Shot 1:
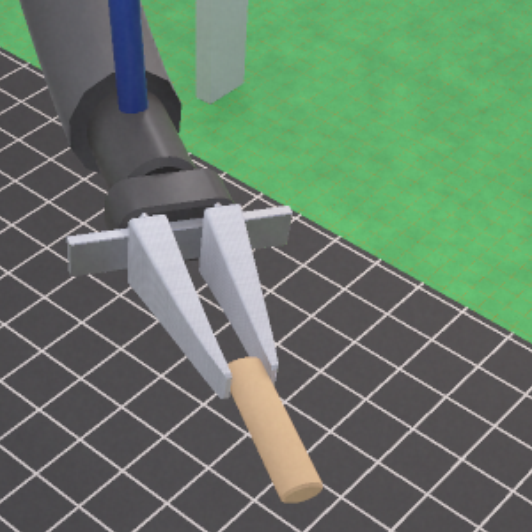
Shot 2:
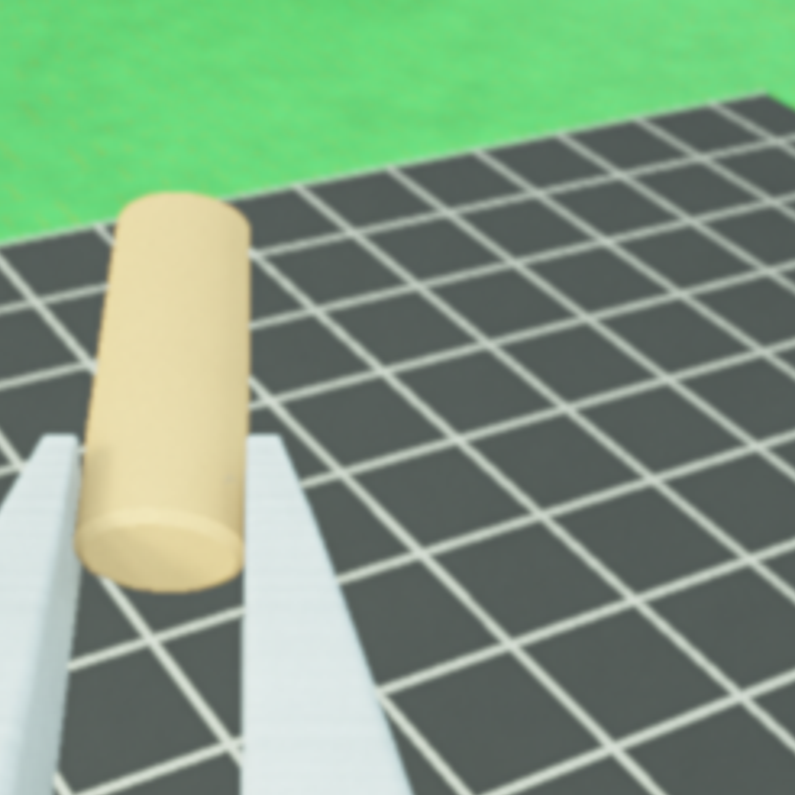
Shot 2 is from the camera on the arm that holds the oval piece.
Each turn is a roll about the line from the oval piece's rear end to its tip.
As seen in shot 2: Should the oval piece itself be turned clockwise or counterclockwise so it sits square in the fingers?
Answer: Counterclockwise
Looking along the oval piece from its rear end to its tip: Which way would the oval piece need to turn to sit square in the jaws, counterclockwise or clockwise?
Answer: Counterclockwise
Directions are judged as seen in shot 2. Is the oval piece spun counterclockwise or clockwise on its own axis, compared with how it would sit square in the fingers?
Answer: Clockwise
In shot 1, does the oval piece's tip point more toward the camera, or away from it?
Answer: Toward
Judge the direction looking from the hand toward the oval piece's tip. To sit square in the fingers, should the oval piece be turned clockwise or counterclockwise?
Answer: Counterclockwise
